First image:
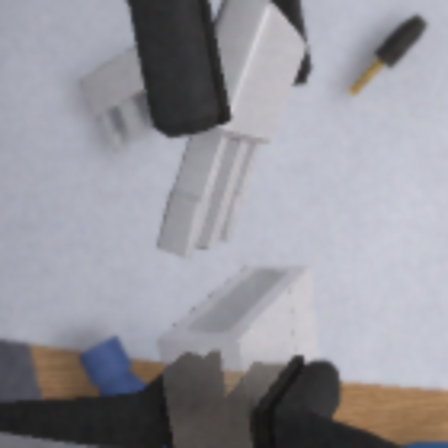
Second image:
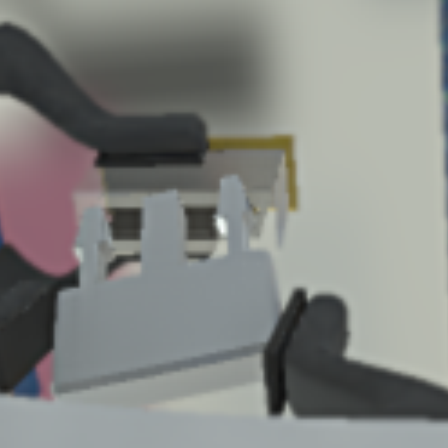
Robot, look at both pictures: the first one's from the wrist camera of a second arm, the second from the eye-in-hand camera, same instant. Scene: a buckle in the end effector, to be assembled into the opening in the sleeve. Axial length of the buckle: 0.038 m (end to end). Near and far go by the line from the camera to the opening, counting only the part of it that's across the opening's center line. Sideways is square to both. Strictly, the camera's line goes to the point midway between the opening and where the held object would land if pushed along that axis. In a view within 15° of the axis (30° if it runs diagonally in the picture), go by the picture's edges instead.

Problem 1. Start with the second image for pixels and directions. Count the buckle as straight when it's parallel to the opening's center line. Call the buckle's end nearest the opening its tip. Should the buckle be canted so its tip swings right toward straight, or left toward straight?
Right

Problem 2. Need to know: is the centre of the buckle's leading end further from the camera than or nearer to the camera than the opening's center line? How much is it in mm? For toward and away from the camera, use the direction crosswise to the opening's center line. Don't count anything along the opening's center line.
nearer, 7.1 mm

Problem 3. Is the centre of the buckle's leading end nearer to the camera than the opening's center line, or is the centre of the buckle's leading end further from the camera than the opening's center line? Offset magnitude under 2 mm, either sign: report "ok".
nearer

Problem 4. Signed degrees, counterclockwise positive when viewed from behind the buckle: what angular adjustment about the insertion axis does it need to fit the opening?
-7

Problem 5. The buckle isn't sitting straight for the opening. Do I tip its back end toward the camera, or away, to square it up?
Toward

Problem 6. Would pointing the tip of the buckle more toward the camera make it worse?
Yes

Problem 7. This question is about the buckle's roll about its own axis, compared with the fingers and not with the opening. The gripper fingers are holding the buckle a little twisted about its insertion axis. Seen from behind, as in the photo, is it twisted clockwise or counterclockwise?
Counterclockwise

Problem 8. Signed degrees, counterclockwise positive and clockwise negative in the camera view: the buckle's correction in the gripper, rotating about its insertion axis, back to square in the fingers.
-3°
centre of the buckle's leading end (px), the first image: (197, 244)
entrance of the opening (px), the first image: (243, 297)
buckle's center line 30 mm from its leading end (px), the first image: (255, 63)
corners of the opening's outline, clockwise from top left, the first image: (183, 330), (256, 269), (291, 270), (226, 333)
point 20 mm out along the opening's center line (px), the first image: (234, 170)
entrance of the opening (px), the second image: (173, 223)
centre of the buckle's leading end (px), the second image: (163, 202)
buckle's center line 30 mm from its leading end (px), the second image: (167, 343)
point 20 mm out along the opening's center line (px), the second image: (147, 279)
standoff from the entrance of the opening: 8.1 mm
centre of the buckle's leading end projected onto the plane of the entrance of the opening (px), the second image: (174, 183)
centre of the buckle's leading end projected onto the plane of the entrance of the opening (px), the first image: (201, 293)
